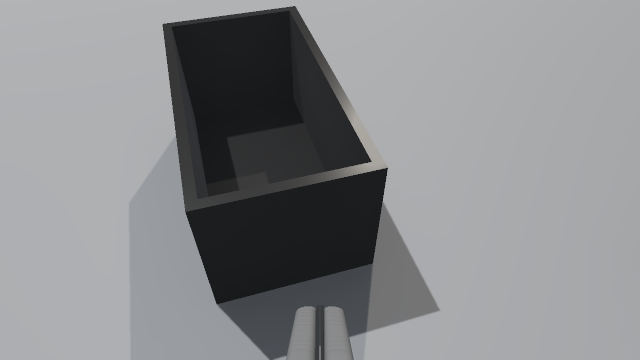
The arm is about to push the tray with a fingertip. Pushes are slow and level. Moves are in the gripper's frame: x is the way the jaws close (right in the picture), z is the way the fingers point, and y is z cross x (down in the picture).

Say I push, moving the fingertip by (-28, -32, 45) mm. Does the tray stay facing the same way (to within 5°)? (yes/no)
no
